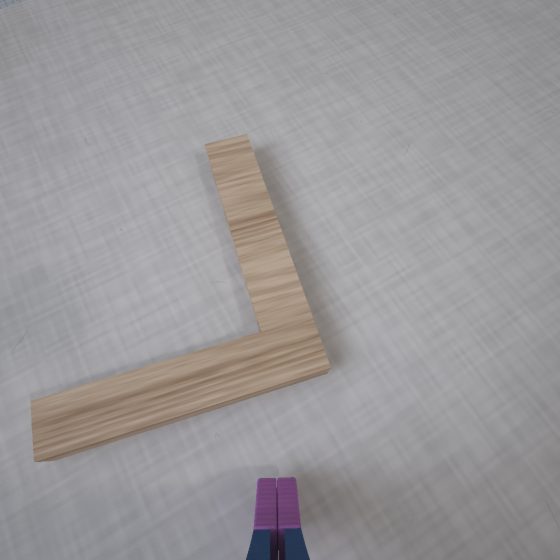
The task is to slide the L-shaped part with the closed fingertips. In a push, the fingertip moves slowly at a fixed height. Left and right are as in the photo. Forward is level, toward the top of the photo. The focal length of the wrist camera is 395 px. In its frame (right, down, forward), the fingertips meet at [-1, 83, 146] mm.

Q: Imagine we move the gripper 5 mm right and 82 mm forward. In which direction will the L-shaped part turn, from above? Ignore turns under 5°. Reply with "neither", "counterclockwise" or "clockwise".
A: counterclockwise
